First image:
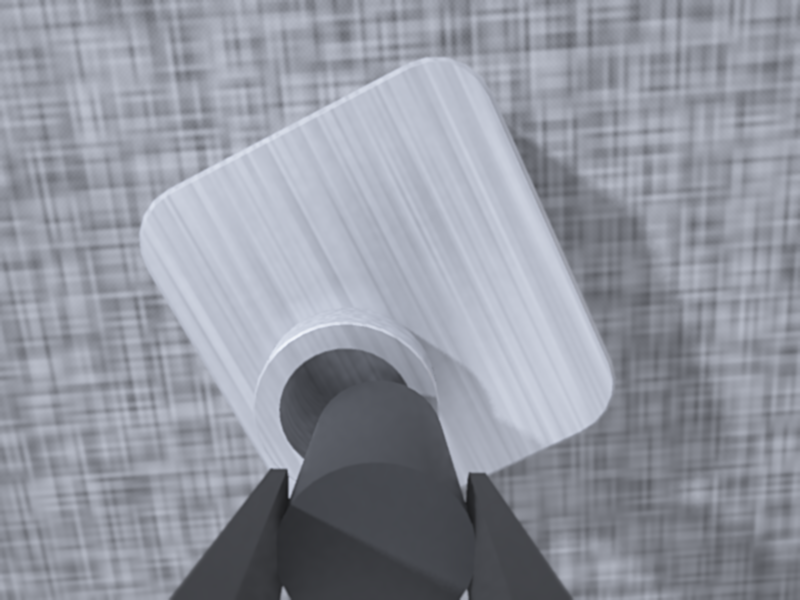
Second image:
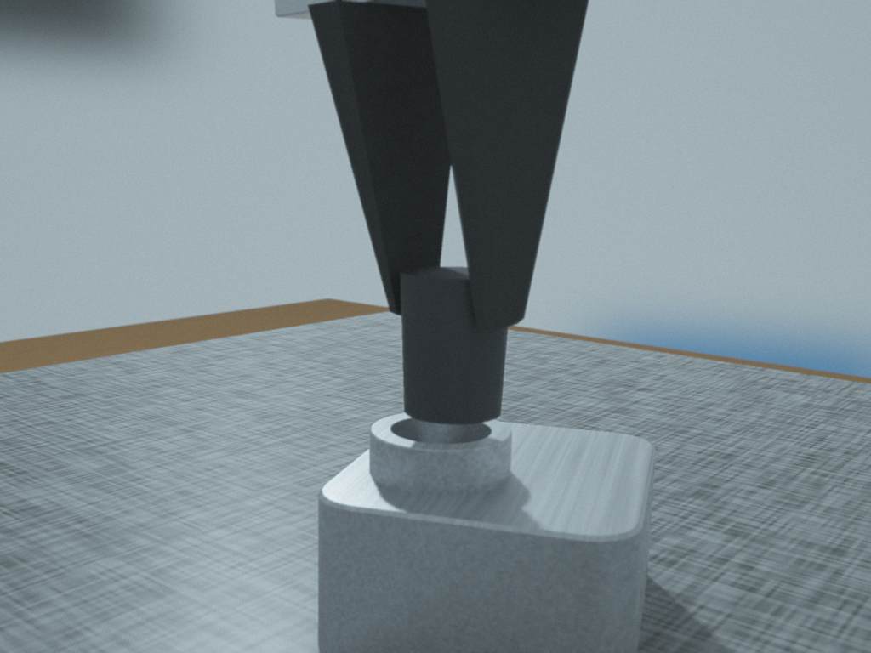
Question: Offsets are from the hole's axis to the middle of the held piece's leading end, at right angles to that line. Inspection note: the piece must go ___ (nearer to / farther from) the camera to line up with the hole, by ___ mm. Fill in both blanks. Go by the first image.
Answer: Nearer to, 2.4 mm
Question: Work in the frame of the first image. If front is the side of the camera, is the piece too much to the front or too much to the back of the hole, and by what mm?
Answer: Too much to the back, 2.4 mm.
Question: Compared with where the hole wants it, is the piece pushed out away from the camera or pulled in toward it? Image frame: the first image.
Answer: Pushed out
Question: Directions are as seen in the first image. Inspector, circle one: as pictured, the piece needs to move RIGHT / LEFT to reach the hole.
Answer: Left
